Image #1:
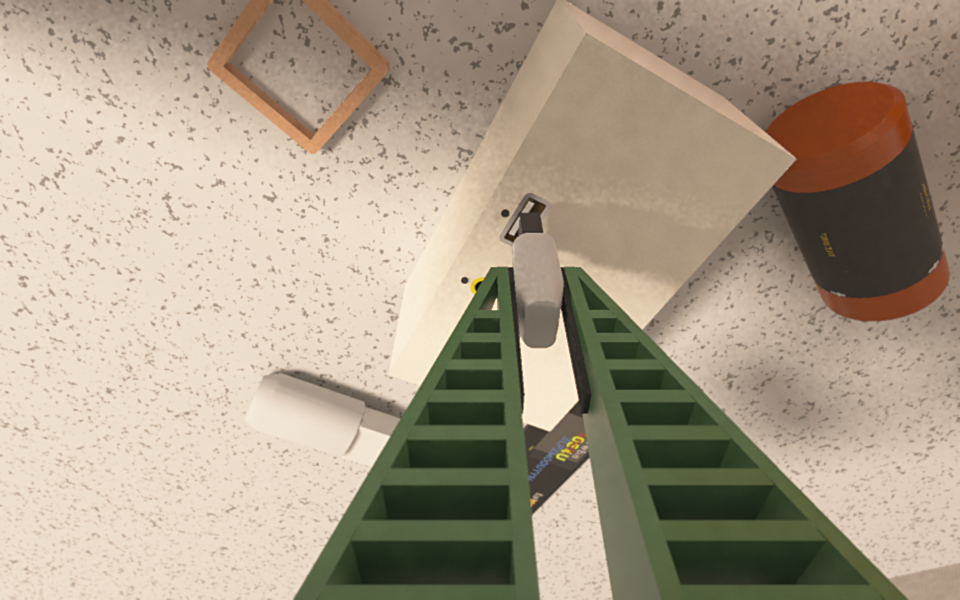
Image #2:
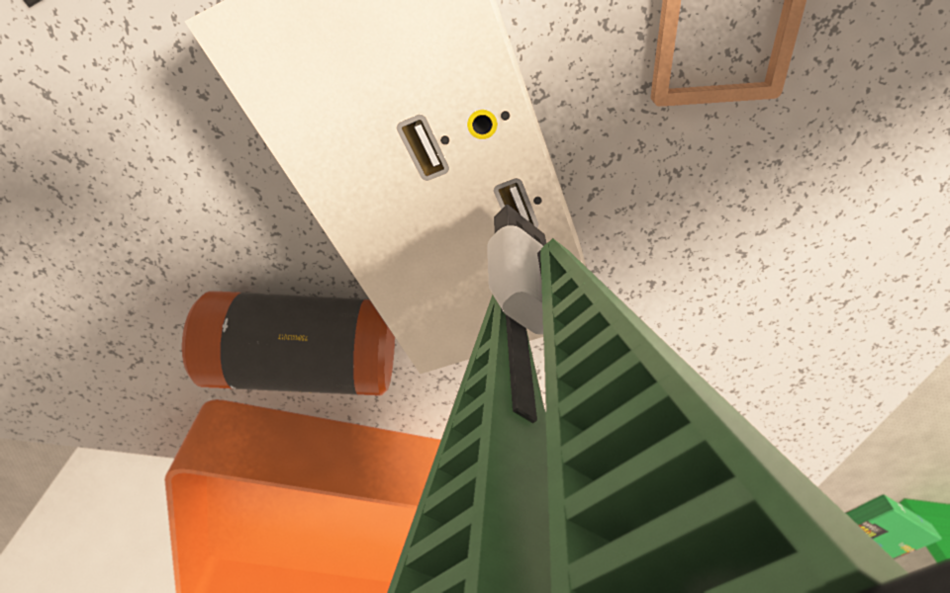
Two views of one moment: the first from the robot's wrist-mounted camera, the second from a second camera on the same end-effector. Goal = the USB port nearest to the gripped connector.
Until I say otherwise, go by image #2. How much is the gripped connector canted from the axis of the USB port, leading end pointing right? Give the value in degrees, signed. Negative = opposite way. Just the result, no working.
0
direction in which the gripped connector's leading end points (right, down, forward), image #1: [0.00, -0.60, 0.80]
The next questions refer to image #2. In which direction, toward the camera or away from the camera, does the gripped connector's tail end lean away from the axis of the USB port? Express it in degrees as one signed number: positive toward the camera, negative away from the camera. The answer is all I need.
0
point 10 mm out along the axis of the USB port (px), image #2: [519, 229]
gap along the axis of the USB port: 7.4 mm
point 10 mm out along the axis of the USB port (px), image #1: [527, 243]
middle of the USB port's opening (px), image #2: [516, 207]
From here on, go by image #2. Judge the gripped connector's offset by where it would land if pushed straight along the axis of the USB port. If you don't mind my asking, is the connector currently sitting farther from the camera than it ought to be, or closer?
farther
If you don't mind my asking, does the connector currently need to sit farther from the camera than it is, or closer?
closer
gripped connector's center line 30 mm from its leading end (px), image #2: [530, 307]
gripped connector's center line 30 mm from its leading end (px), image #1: [540, 319]
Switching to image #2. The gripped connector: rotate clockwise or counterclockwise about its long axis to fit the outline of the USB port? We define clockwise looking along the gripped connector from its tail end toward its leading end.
clockwise
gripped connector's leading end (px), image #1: [528, 235]
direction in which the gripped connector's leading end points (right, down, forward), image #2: [0.00, -0.60, 0.80]
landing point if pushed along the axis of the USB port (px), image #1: [526, 219]
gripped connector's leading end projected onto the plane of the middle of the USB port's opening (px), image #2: [517, 210]
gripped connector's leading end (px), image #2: [519, 225]
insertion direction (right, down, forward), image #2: [0.00, -0.60, 0.80]
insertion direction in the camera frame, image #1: [0.00, -0.60, 0.80]
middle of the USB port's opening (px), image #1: [524, 222]
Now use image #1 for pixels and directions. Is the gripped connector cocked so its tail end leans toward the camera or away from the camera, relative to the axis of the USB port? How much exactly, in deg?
0 degrees
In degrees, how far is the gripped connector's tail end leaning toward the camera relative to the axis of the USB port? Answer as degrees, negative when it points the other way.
0
